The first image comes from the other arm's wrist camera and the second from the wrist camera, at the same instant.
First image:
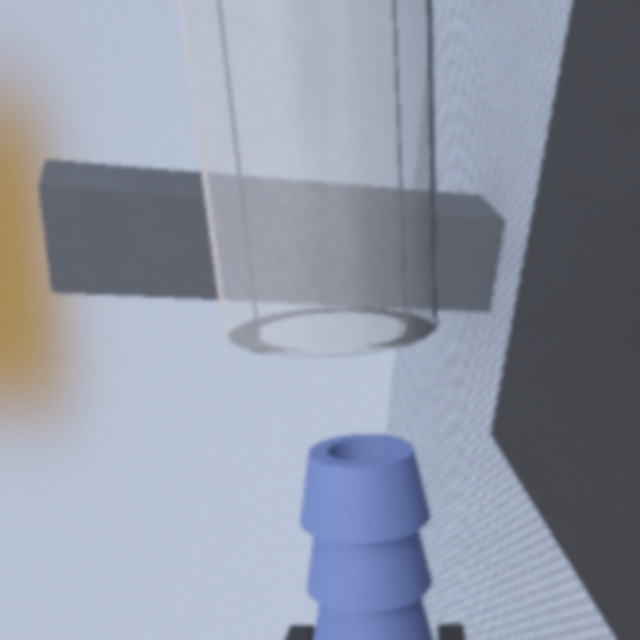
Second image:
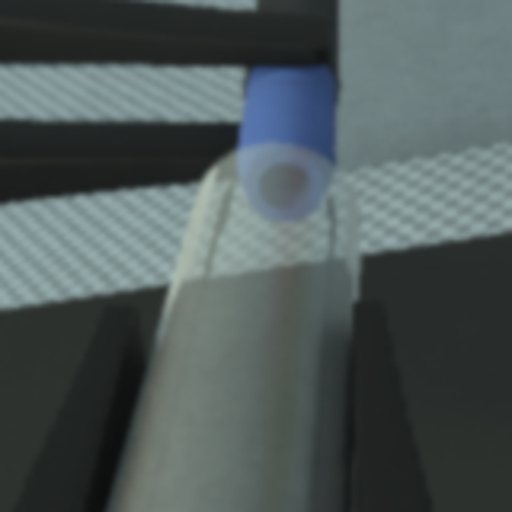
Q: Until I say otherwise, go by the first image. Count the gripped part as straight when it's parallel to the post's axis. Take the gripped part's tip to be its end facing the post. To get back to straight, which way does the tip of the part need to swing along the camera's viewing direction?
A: Toward the camera

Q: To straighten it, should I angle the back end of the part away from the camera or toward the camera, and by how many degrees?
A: Away from the camera, 2 degrees

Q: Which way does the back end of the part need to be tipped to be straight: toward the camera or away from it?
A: The back end needs to be tipped away from the camera.

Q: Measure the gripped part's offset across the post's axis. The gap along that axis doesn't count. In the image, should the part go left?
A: No
